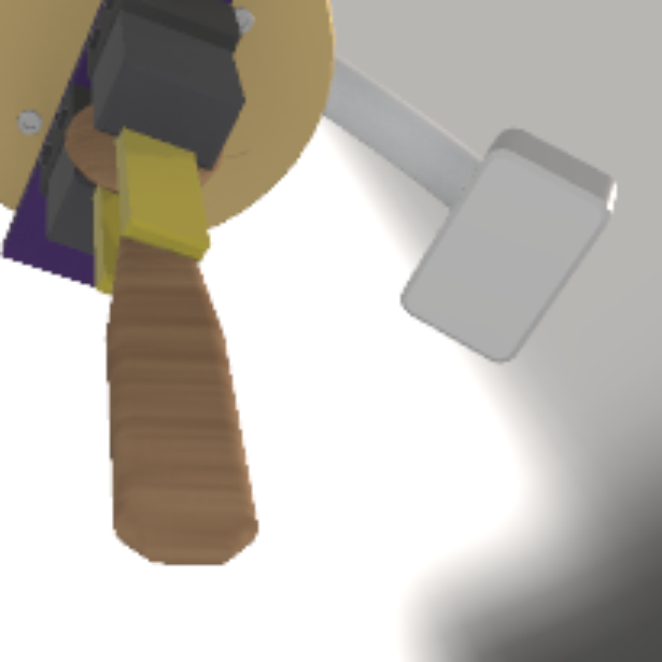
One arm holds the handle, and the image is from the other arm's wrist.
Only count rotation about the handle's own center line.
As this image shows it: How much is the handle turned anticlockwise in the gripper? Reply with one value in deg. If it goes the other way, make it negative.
19

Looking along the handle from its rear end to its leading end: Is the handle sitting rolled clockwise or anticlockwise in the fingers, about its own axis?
Clockwise

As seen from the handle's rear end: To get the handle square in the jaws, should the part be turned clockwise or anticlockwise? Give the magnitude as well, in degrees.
19° anticlockwise

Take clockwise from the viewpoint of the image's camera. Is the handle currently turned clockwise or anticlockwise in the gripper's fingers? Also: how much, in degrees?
19° anticlockwise
